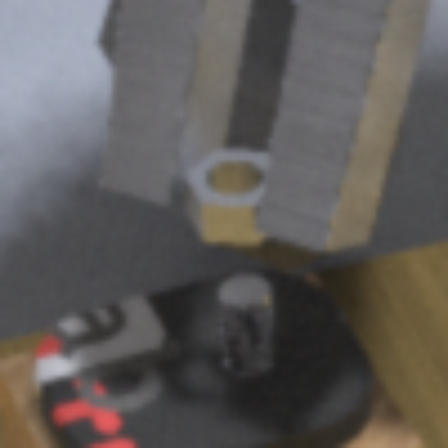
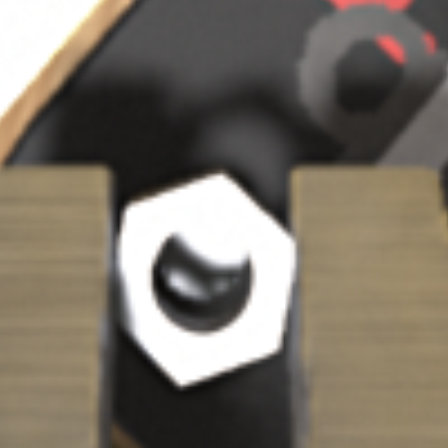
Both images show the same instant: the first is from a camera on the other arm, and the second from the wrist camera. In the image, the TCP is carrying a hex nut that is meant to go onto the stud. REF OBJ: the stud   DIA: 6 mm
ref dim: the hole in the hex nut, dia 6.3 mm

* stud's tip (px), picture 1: (244, 290)
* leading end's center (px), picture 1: (237, 217)
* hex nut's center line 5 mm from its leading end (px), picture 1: (234, 178)
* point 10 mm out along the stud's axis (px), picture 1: (240, 215)
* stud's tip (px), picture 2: (202, 249)
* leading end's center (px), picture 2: (202, 263)
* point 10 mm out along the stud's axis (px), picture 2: (202, 277)
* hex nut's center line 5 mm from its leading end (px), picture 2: (202, 278)
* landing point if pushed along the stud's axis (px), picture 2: (202, 236)
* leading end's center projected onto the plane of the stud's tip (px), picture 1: (241, 294)

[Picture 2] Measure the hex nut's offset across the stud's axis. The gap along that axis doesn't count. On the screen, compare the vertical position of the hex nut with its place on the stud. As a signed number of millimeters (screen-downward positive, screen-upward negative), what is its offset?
-1 mm

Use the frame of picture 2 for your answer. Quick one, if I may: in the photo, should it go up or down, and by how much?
Down, 1 mm

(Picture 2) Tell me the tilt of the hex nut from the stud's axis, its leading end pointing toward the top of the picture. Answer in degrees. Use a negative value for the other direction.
0
